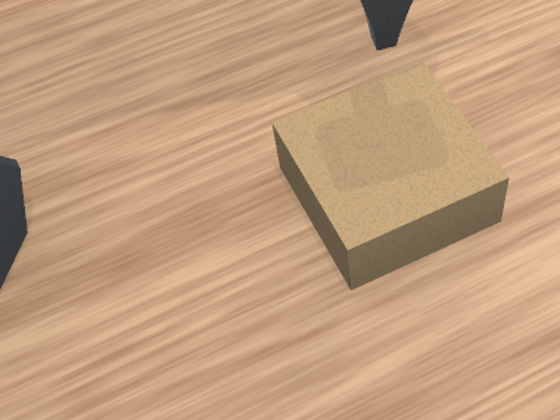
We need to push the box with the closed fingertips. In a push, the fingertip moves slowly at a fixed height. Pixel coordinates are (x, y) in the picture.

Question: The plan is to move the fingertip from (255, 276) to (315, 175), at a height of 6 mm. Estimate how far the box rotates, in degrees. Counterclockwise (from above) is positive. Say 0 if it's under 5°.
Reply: -23

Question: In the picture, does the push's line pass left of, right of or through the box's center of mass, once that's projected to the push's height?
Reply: Left of it
